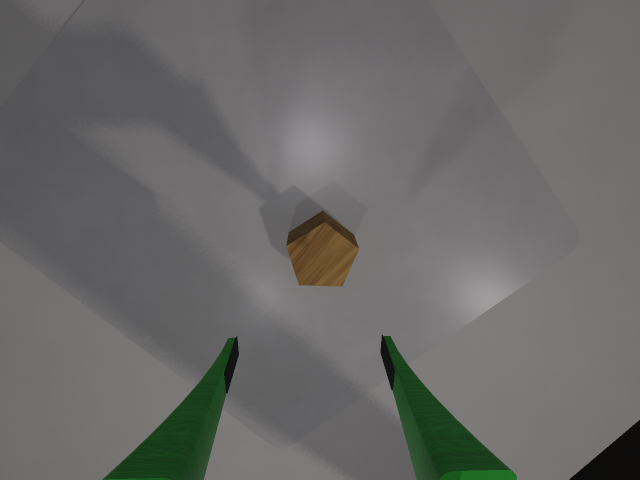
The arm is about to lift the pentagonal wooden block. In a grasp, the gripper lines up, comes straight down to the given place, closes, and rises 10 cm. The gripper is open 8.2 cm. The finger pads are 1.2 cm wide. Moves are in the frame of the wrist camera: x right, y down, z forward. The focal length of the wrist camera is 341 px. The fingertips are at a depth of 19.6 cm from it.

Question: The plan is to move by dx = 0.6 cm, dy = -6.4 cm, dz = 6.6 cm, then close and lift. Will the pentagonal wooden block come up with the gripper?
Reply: Yes.

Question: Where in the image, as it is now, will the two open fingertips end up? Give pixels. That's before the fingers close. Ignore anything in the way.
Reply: (266, 235) and (373, 235)

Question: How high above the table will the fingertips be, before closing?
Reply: 1.0 cm
